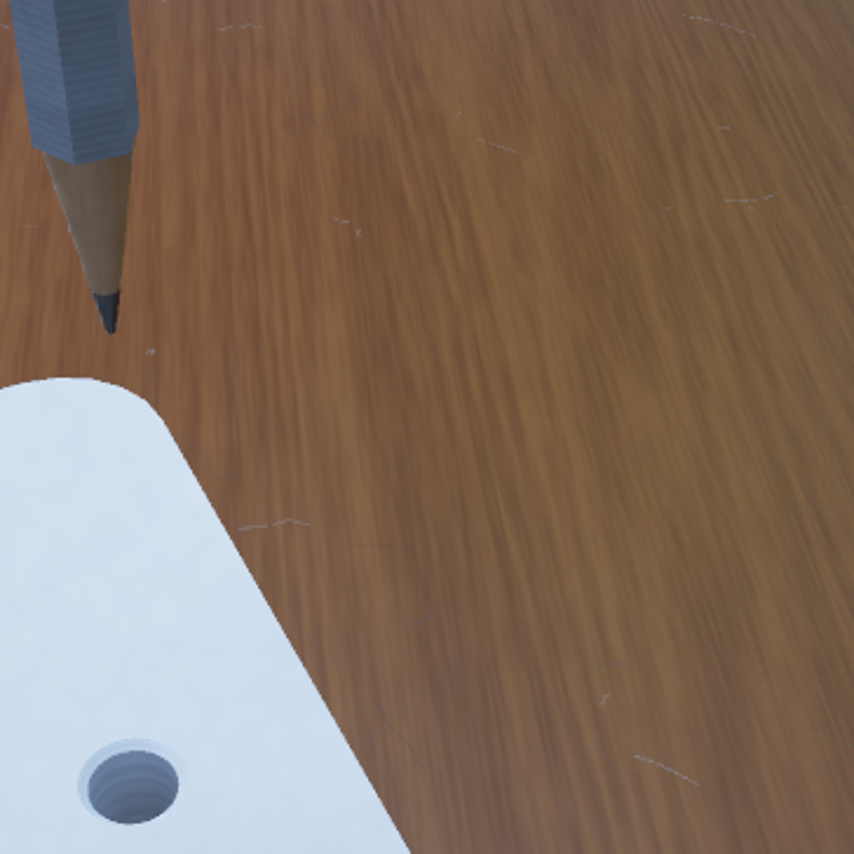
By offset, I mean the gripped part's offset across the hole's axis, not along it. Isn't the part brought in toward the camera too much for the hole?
No

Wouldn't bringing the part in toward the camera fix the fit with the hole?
Yes

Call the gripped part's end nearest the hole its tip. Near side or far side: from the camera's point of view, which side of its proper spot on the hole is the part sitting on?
Far side

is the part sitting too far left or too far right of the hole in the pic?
too far right
